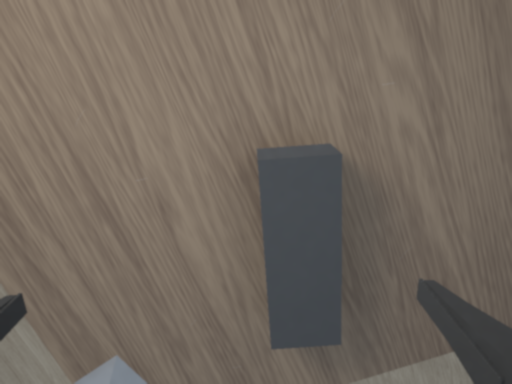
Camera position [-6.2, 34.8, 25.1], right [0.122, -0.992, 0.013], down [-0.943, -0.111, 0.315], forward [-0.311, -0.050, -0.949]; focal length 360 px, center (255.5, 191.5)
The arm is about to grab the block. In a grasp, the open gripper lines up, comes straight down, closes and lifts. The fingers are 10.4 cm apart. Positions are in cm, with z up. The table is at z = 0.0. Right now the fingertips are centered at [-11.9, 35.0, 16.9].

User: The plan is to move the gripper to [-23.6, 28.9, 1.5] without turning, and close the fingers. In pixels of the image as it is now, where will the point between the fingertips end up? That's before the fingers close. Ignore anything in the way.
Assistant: [300, 315]

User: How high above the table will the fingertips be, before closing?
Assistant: 1.5 cm

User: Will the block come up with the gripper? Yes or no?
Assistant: Yes
